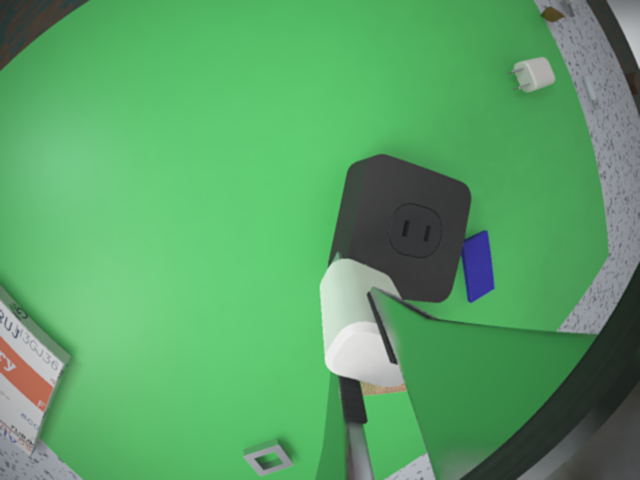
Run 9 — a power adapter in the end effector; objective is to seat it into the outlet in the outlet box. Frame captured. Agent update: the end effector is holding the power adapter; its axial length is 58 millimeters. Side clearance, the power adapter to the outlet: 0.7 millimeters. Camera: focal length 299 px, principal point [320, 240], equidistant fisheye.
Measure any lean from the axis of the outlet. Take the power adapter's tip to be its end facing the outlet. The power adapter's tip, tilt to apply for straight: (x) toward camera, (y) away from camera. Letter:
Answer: x
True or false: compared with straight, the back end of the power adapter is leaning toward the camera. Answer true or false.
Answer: true
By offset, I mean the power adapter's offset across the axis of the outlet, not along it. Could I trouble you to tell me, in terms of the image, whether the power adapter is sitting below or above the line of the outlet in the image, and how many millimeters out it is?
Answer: Below, 22.6 mm
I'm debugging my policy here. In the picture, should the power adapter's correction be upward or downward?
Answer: Upward
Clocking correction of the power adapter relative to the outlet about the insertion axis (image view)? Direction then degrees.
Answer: CCW 11 deg
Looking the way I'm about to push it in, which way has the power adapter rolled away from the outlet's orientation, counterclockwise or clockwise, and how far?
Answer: Clockwise, 11°.
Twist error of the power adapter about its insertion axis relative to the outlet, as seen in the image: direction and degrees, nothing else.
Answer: clockwise 11°
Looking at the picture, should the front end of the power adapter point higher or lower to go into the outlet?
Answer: lower
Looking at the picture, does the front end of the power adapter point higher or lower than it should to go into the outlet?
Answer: higher
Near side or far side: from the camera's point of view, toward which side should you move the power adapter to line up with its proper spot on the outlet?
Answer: Far side
